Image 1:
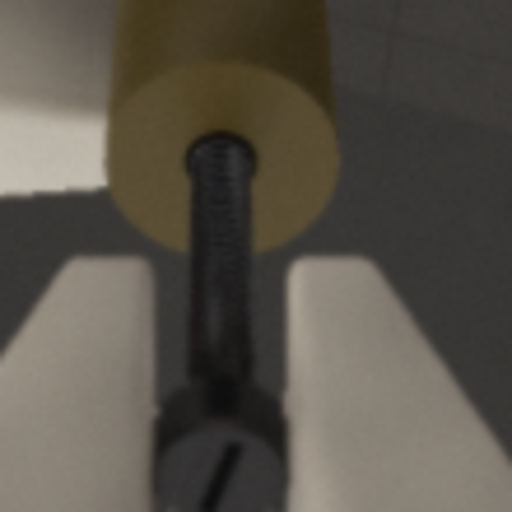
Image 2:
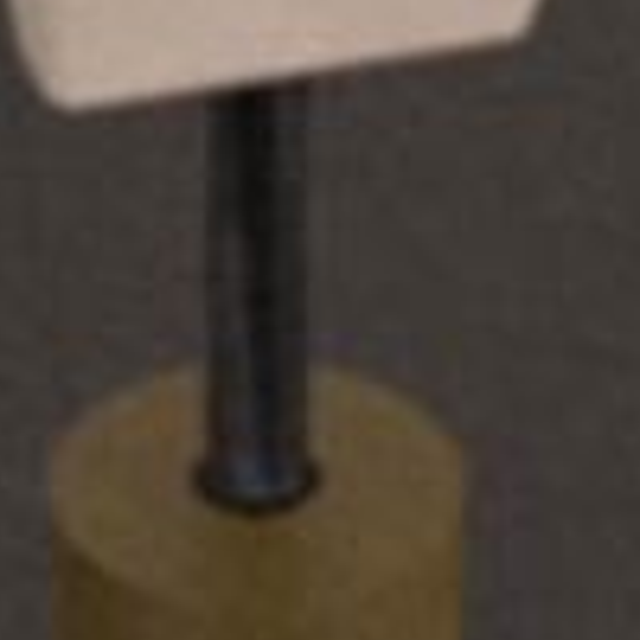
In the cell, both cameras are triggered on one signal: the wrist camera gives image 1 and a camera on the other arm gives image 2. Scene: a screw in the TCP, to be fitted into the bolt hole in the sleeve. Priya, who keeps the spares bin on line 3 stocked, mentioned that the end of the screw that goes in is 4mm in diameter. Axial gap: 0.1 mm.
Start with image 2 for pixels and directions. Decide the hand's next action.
It's lined up and straight, so guide it straight in.
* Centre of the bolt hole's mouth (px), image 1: (221, 161)
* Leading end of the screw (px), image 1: (221, 163)
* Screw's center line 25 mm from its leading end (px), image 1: (220, 439)
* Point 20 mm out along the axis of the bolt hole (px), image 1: (220, 374)
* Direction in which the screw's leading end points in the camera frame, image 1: [0.02, -0.40, 0.92]
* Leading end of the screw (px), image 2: (256, 473)
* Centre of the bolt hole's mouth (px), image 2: (256, 477)
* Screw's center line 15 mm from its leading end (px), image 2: (256, 116)
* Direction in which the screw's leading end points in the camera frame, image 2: [0.00, 0.89, 0.45]
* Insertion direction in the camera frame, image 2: [0.00, 0.89, 0.45]
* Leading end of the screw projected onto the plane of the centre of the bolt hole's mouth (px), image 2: (256, 477)
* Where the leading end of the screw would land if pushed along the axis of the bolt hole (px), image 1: (221, 161)
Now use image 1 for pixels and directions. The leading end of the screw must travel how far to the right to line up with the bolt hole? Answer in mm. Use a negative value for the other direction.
0.0
